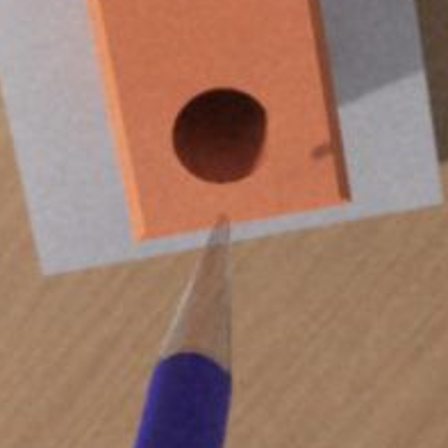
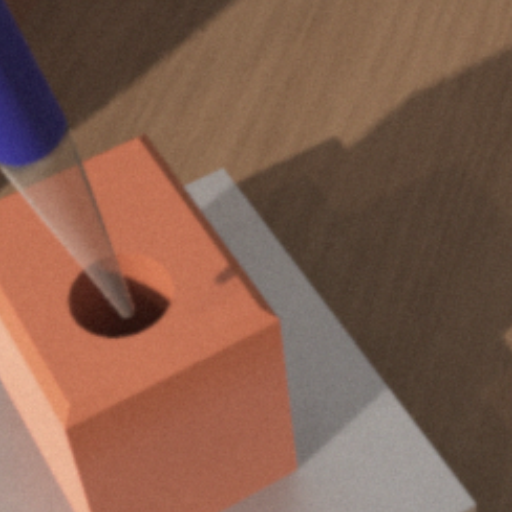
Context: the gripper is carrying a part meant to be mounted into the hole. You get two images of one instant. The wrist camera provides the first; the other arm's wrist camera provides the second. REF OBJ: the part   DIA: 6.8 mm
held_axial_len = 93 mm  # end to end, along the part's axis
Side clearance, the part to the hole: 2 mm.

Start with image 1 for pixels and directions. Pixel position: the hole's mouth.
(222, 136)
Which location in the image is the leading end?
(223, 220)
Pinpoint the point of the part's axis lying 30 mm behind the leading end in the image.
(192, 378)
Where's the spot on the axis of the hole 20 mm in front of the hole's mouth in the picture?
(238, 204)
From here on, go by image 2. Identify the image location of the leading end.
(127, 311)
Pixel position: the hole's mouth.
(120, 294)
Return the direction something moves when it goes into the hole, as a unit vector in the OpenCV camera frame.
[0.03, 0.67, 0.74]
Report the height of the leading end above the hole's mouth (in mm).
6.3 mm
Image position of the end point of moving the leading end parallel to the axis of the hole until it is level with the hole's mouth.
(136, 348)
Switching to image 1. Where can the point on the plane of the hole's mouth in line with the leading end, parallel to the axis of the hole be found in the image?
(219, 197)
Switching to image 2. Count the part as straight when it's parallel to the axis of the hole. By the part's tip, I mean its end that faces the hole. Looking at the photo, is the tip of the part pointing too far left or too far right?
It's pointing too far right.
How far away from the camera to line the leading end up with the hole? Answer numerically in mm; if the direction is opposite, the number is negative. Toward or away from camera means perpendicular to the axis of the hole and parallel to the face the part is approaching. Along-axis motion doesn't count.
7.1
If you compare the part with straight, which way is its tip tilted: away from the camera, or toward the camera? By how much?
Away from the camera, 5 degrees
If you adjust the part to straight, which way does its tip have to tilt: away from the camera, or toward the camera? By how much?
Toward the camera, 5 degrees
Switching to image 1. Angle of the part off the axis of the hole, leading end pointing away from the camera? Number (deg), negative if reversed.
-2
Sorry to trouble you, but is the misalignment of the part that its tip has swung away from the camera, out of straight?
No
